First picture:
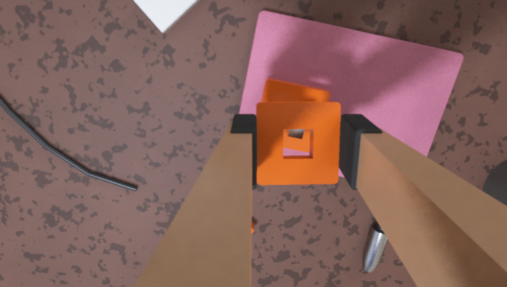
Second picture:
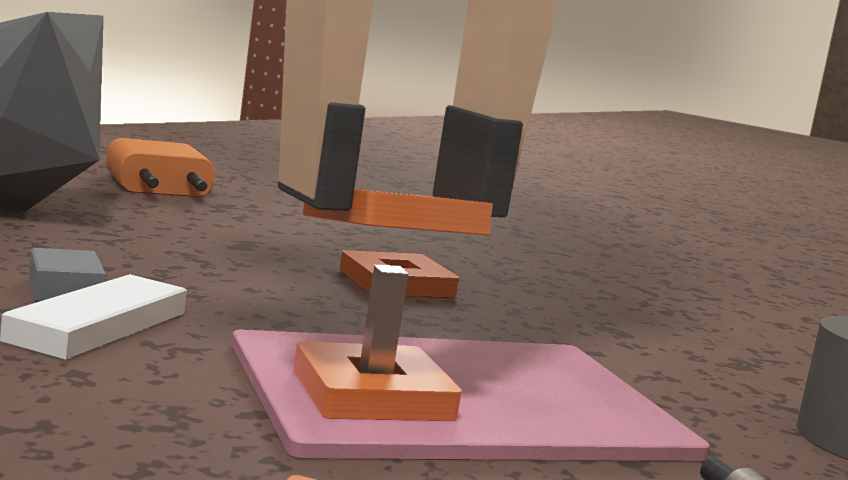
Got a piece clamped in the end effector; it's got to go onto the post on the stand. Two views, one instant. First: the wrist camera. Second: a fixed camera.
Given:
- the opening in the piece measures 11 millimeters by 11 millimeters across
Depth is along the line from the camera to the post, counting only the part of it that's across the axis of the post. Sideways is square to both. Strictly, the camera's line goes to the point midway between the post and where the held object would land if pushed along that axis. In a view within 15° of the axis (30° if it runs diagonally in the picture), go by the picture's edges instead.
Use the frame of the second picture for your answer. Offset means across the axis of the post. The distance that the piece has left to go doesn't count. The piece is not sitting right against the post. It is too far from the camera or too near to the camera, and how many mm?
Too near to the camera, by 1.9 mm.

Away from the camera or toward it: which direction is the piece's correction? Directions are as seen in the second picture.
Away from the camera.

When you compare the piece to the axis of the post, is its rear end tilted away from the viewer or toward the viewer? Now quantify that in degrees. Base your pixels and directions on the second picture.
9 degrees away

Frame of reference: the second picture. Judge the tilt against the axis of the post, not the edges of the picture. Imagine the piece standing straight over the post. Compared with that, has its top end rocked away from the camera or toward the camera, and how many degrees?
Away from the camera, 9 degrees.

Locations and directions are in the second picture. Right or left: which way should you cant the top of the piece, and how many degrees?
Right, 3 degrees

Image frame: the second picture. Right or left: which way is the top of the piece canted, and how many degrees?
Left, 3 degrees

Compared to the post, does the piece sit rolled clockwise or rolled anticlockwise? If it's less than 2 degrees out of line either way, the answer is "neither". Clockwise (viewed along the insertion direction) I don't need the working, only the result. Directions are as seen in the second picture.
anticlockwise

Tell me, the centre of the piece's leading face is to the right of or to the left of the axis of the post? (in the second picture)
left

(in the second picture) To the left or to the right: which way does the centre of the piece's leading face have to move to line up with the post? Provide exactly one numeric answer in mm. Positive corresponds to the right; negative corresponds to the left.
0.8
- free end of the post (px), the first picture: (296, 131)
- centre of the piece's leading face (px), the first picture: (295, 141)
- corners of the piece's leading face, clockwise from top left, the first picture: (255, 101), (335, 101), (333, 179), (256, 180)
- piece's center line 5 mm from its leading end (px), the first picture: (297, 143)
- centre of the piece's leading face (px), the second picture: (394, 225)
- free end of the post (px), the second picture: (391, 269)
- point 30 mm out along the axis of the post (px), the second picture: (411, 133)
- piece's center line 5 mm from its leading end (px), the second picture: (396, 201)
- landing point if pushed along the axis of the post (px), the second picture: (387, 270)
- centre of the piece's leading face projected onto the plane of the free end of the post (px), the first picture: (292, 133)

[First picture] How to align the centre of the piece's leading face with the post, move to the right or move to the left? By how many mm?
2.0 mm right

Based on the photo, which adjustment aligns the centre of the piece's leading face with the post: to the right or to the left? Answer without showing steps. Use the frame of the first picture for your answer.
right
